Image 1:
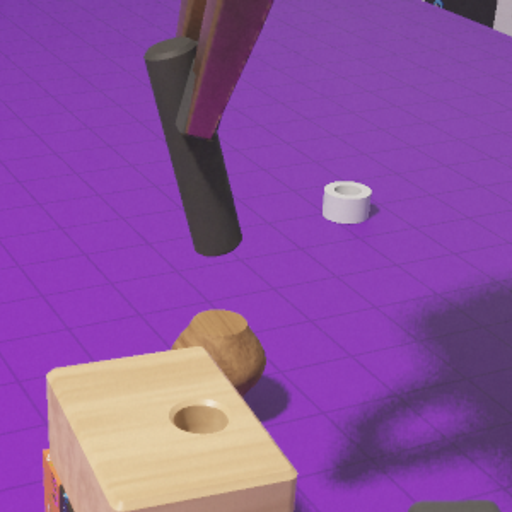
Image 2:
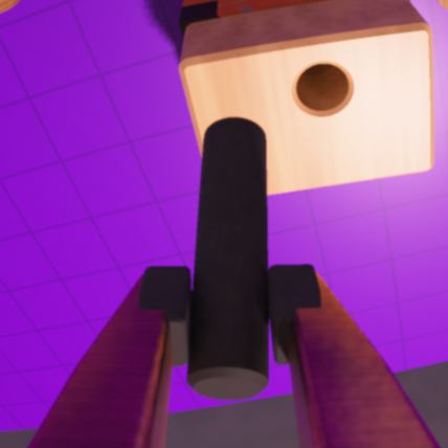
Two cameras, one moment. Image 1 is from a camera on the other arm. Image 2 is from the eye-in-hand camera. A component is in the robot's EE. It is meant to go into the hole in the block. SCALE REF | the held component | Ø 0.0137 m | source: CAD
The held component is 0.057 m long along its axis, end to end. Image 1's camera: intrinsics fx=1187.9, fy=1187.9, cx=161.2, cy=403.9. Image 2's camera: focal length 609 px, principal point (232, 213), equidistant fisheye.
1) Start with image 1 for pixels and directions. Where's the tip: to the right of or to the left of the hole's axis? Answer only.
right

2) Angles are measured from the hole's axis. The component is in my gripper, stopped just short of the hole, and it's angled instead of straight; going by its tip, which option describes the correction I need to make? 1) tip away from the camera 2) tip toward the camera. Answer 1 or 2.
2

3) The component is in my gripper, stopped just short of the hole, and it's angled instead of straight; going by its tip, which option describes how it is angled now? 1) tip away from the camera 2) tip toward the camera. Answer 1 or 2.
1

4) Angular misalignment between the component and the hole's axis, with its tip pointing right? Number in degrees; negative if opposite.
15

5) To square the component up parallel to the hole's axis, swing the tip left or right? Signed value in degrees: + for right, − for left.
-15

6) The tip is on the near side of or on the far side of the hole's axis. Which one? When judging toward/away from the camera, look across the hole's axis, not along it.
far side

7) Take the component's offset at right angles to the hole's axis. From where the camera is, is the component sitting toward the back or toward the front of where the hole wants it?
back
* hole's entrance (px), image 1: (201, 416)
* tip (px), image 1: (219, 246)
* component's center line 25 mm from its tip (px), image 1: (198, 163)
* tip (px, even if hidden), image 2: (235, 135)
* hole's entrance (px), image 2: (323, 89)
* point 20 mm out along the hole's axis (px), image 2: (333, 124)
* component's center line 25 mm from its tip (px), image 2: (232, 229)
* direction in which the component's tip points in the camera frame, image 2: [0.02, -0.80, 0.60]
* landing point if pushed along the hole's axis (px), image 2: (234, 62)
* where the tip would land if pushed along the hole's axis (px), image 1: (213, 368)

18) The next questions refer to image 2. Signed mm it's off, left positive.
23.1 mm
